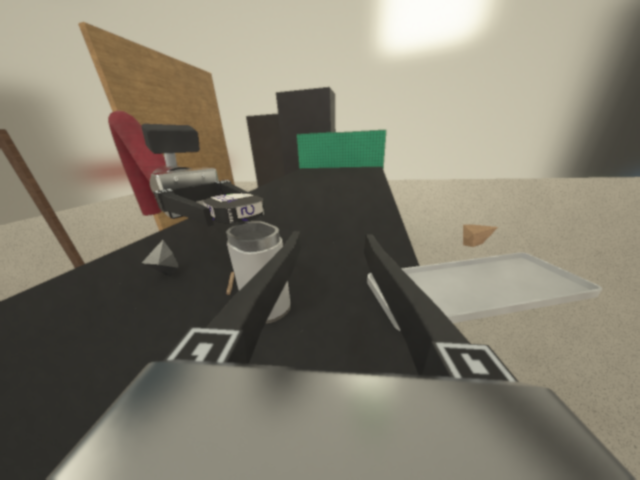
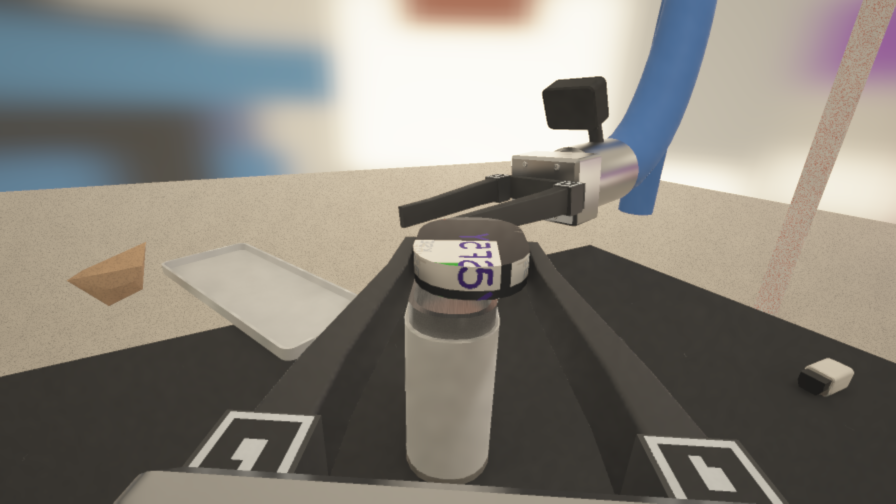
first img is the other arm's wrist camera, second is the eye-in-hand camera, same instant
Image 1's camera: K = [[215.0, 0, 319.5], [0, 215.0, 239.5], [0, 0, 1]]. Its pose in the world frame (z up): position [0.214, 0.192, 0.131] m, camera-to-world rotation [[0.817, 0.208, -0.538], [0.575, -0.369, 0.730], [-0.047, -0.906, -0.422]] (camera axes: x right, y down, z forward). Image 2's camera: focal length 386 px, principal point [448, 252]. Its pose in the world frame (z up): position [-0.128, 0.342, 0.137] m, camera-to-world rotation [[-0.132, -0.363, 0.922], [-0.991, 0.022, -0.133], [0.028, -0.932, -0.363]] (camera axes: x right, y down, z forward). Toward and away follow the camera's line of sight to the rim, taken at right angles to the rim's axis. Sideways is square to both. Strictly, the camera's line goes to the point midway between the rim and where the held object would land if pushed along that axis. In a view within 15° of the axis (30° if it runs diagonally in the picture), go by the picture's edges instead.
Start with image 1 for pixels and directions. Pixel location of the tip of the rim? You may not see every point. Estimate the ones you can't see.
[252, 230]

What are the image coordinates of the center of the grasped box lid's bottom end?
[236, 213]

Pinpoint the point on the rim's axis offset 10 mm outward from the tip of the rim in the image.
[250, 221]

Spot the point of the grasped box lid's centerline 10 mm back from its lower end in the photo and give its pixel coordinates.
[234, 203]

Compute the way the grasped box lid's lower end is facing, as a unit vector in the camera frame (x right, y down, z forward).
[0.03, 0.91, 0.40]

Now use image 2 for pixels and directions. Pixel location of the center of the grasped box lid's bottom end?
[470, 266]

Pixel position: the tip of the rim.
[453, 287]

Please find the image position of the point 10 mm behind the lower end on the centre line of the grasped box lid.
[470, 245]

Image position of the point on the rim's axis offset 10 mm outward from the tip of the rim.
[453, 268]

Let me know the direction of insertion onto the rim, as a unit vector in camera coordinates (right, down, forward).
[-0.03, 0.93, 0.36]

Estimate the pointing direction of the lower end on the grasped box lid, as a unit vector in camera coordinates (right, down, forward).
[0.00, 0.93, 0.36]

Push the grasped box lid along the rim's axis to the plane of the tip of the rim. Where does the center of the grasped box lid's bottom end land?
[468, 301]

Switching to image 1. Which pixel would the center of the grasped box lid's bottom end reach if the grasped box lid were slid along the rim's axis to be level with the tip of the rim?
[239, 229]

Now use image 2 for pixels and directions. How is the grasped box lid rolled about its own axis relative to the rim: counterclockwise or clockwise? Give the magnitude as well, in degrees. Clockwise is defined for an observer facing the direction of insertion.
1° clockwise

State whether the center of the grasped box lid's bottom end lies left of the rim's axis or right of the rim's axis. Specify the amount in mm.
7.6 mm right

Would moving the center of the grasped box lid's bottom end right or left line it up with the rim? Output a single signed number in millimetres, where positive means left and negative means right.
7.6

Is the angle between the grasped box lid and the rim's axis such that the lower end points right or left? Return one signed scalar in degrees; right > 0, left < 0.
1

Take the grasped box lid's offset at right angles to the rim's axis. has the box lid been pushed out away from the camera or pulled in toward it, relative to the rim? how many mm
pulled in toward the camera, 13.0 mm

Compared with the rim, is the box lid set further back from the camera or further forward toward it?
Further forward
